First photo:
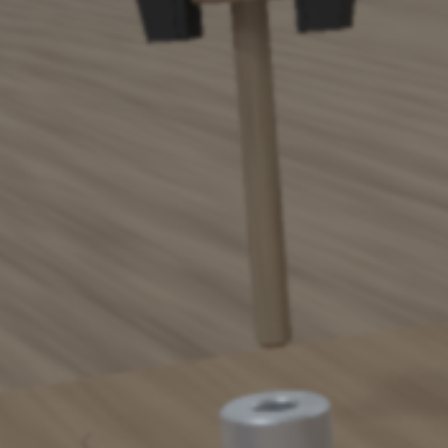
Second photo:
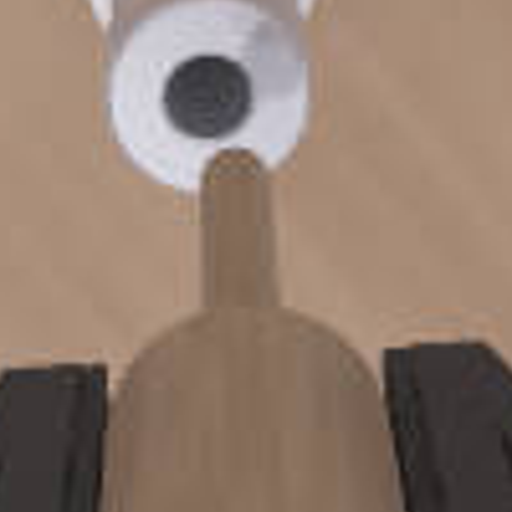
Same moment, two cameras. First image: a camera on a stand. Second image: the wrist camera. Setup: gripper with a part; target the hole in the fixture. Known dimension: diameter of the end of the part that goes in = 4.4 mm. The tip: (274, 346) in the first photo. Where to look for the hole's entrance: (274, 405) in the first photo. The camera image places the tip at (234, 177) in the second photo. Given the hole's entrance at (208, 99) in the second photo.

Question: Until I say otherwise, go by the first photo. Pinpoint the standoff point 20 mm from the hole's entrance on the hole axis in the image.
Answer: (259, 244)

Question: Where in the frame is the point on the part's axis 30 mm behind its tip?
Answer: (255, 97)

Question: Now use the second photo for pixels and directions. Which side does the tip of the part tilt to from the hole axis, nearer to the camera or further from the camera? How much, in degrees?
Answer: further, 5°

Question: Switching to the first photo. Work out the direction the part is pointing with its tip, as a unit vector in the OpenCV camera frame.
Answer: [0.08, 0.99, 0.10]

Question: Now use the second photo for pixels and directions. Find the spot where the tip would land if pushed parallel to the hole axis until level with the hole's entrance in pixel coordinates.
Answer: (231, 132)

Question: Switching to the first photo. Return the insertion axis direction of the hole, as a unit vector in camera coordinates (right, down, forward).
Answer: [0.10, 0.98, 0.18]

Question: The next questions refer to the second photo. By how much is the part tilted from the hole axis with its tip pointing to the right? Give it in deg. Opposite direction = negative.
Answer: 0

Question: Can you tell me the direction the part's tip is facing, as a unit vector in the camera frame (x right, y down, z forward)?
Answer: [0.05, -0.45, 0.89]

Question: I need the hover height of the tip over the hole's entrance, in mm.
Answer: 8.0 mm

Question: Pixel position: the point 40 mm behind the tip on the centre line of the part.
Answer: (246, 421)

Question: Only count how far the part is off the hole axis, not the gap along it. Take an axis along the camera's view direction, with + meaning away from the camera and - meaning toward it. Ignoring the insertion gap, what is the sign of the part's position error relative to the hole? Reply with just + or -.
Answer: +

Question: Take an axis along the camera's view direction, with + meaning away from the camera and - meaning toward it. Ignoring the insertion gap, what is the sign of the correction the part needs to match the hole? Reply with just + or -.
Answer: -

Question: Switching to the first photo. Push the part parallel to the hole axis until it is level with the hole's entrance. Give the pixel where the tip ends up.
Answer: (280, 410)
